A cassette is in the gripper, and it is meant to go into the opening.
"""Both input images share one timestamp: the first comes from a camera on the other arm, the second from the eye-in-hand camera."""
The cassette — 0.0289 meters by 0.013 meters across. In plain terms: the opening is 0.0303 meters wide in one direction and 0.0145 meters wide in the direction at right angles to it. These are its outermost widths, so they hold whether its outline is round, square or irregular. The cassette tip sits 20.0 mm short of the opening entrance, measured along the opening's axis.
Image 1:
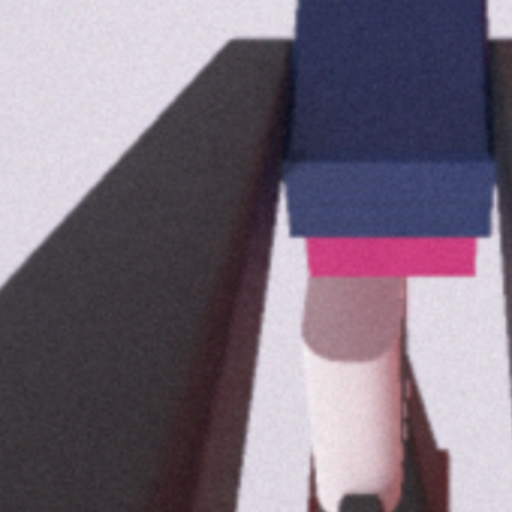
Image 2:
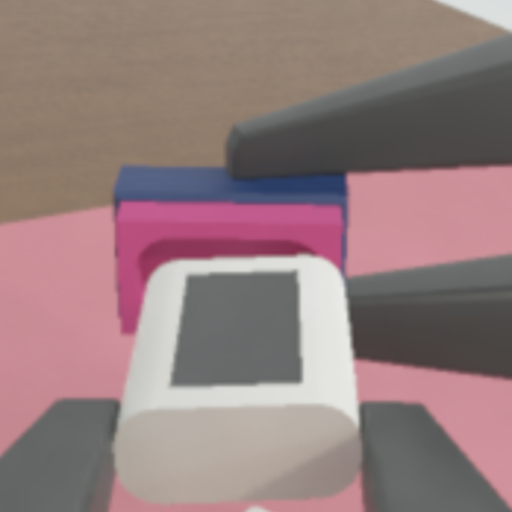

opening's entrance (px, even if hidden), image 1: (394, 160)
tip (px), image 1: (355, 271)
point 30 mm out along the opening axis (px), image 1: (397, 293)
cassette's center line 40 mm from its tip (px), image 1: (363, 418)
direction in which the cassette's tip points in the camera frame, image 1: [0.00, -0.71, -0.70]
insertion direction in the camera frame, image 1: [0.00, -0.71, -0.70]
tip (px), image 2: (245, 299)
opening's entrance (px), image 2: (229, 280)
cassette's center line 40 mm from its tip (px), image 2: (239, 432)
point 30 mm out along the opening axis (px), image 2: (222, 363)
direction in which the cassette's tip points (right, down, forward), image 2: [-0.01, -0.47, 0.88]
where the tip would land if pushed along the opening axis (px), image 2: (248, 249)
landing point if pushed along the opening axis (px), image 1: (350, 179)

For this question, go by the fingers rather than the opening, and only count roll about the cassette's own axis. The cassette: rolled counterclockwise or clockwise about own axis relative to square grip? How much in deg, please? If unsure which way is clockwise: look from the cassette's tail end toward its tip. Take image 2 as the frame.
counterclockwise, 3°

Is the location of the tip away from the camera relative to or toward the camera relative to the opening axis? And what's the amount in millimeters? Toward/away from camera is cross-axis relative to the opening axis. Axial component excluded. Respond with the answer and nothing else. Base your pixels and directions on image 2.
toward, 6 mm

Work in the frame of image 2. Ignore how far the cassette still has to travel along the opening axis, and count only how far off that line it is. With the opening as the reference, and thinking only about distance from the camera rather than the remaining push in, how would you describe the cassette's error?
Closer to the camera than the target

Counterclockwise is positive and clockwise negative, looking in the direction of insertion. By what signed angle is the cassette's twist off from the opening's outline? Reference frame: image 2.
+3°

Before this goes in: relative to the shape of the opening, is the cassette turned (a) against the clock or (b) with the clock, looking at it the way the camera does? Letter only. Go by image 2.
a

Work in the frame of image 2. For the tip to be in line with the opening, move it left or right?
left

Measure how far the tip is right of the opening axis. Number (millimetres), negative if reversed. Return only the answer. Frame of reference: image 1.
-6

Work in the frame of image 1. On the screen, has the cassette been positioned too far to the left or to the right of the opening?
It has been positioned too far to the left.
